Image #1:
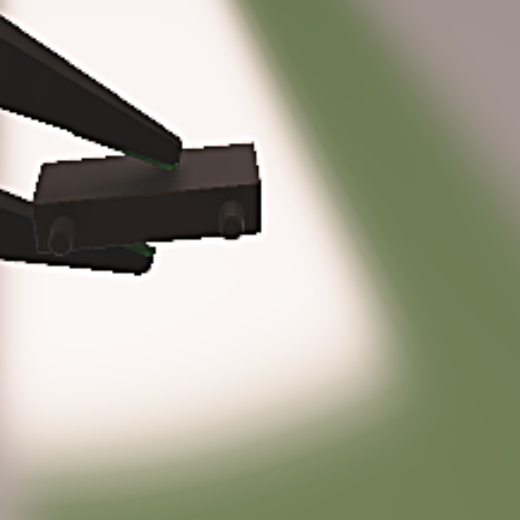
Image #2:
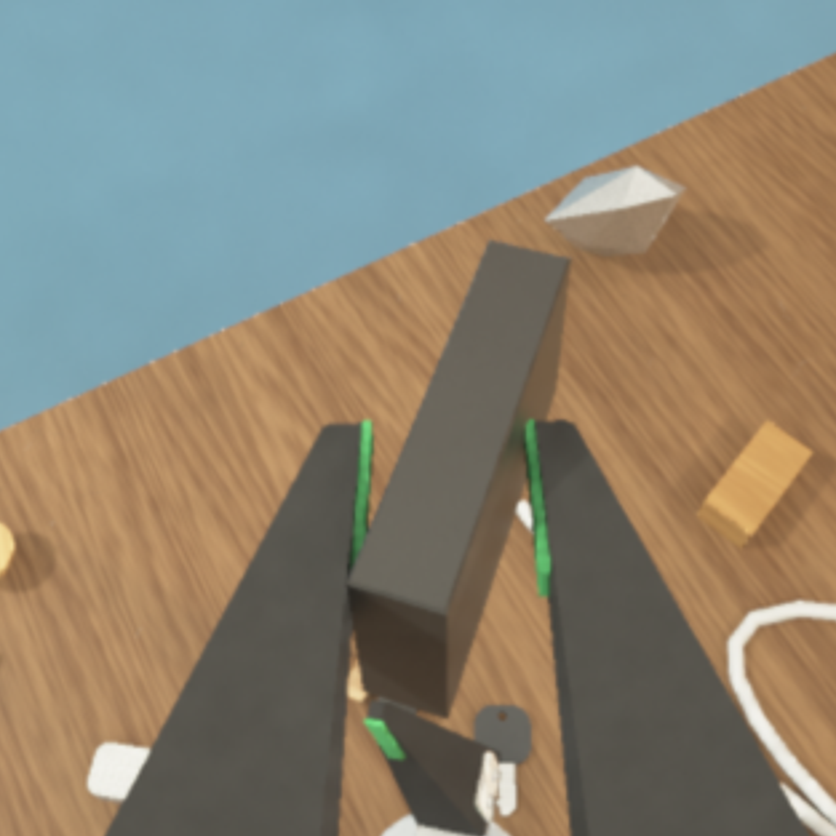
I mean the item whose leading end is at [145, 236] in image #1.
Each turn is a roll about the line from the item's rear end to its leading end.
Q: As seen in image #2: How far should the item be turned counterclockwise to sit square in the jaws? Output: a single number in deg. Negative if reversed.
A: 19

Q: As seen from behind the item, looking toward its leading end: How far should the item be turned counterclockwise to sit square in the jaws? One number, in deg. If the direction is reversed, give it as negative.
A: 19

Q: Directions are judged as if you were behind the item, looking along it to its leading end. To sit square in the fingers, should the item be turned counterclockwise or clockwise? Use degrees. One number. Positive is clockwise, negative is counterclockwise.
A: -19

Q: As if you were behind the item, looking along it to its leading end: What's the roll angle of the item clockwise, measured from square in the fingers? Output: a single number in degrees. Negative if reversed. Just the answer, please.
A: 19
